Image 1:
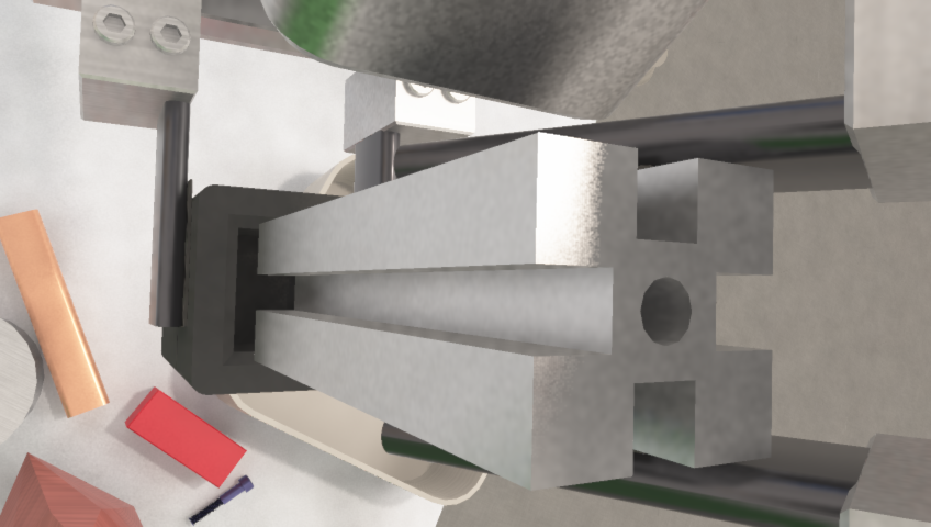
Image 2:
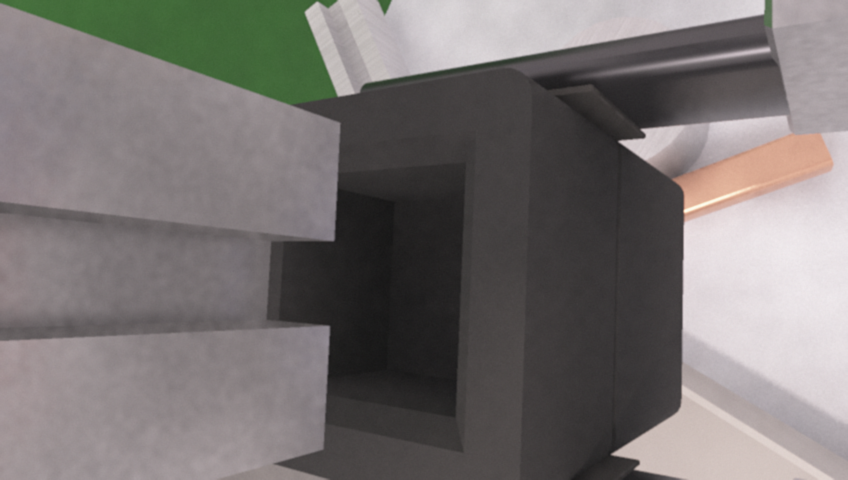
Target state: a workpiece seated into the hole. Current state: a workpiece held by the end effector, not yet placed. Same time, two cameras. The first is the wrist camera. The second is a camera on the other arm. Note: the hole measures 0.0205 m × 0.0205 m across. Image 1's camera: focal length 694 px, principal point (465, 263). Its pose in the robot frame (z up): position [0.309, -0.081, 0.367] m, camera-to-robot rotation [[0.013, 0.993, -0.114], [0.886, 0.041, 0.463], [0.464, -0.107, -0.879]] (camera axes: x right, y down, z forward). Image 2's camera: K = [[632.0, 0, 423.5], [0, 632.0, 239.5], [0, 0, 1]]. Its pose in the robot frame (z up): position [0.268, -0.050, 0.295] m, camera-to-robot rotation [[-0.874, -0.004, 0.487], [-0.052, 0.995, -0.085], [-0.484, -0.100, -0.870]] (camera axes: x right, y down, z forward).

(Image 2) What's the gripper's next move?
It's lined up and straight, so slide it straight in.

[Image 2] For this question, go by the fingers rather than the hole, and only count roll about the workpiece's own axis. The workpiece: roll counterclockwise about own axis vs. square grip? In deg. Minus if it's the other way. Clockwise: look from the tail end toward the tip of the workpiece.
1

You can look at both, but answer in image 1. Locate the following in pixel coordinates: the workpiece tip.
(323, 293)

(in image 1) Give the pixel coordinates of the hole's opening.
(300, 291)

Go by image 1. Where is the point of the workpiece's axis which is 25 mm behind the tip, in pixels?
(384, 296)

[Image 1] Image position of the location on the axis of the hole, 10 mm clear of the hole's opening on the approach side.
(317, 292)

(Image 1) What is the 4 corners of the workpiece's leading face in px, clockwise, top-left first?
(259, 224), (385, 232), (382, 357), (254, 360)

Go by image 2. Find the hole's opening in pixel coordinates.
(347, 283)

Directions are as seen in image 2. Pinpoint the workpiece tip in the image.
(225, 278)

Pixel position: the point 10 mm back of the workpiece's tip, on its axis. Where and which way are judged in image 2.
(82, 273)

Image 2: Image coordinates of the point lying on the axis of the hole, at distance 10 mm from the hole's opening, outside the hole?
(258, 279)

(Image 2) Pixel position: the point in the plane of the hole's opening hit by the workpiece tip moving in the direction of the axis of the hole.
(345, 283)

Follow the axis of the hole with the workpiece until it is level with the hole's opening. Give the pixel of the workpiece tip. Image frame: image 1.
(300, 292)
